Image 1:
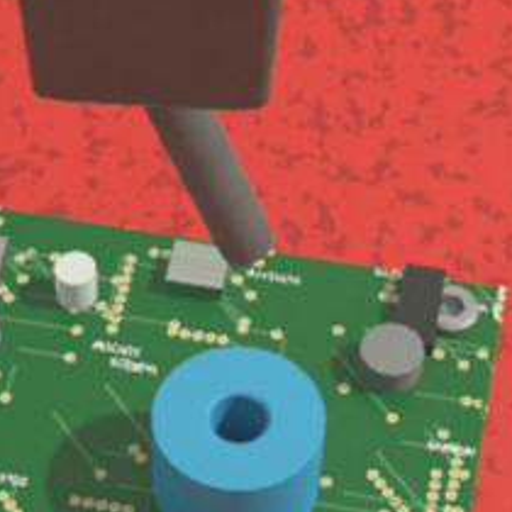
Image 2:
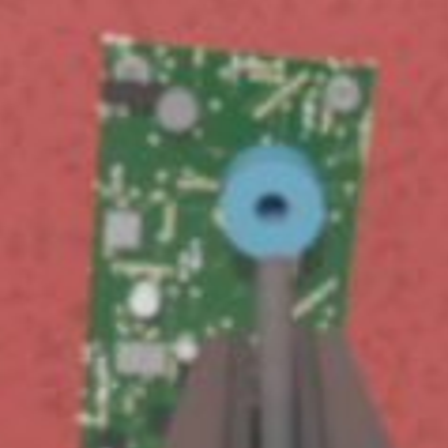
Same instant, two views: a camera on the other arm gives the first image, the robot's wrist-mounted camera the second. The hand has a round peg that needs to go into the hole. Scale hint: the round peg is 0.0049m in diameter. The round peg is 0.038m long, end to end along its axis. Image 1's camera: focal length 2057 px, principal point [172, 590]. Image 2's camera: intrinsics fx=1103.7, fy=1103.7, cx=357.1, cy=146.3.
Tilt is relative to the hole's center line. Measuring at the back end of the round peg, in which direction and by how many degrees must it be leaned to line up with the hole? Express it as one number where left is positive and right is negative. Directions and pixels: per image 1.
-21°
